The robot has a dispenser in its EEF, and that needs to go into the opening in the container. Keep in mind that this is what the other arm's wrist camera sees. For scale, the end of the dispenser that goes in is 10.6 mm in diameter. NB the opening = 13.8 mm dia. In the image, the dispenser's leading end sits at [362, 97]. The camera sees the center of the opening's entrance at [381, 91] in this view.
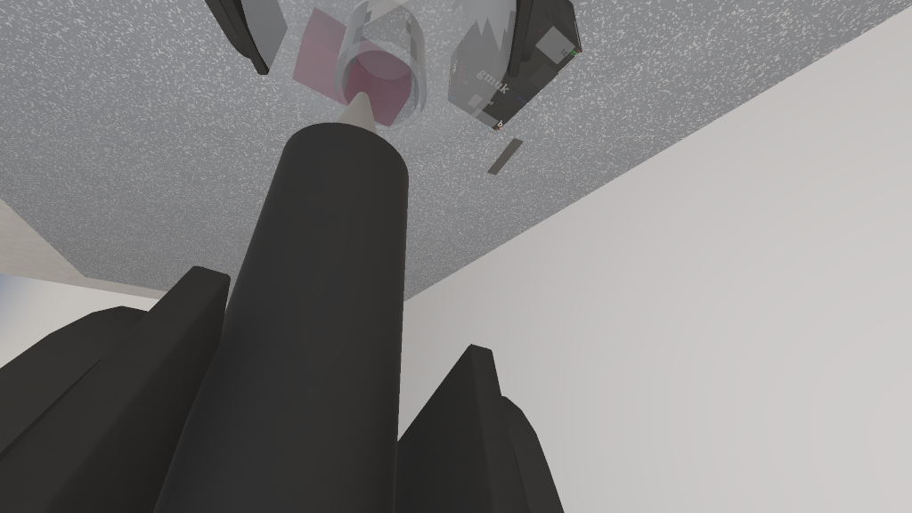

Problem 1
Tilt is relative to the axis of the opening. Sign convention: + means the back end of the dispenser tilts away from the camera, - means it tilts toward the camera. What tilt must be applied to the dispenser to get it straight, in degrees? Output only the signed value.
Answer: -3
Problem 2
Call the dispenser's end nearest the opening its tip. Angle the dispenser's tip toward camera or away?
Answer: away
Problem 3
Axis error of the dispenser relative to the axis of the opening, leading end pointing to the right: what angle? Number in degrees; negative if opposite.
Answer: 1
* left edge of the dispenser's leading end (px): [356, 95]
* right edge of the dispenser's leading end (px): [368, 99]
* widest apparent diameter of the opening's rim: 82 px
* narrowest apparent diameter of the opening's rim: 71 px
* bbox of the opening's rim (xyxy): [341, 50, 419, 125]
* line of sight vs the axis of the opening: 28°
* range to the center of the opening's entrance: 6.9 cm
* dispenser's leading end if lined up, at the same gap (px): [380, 98]
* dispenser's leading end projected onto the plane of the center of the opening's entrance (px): [363, 90]
